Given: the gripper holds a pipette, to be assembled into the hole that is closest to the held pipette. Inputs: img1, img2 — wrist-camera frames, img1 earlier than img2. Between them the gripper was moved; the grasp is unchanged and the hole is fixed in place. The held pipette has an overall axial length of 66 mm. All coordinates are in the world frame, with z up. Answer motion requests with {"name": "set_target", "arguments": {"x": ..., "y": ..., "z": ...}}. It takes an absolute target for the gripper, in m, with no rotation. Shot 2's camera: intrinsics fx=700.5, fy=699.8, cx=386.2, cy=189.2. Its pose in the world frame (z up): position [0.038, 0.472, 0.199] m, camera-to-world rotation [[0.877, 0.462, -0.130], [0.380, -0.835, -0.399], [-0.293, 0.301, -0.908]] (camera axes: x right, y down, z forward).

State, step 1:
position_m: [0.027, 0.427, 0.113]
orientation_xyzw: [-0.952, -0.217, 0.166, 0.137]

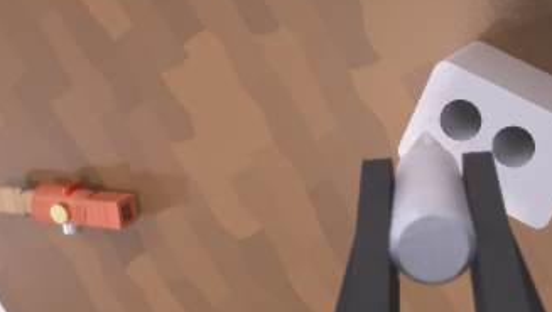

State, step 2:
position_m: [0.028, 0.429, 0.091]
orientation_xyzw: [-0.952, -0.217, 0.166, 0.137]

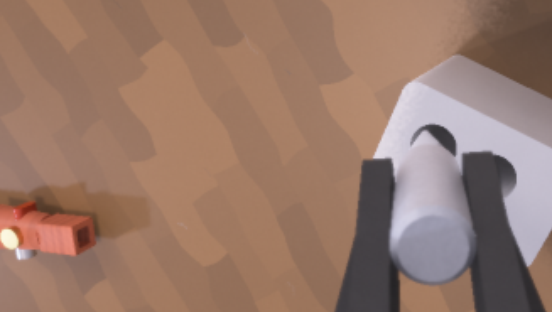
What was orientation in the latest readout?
[-0.952, -0.217, 0.166, 0.137]
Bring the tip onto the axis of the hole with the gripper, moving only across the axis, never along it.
{"name": "set_target", "arguments": {"x": 0.030, "y": 0.425, "z": 0.091}}
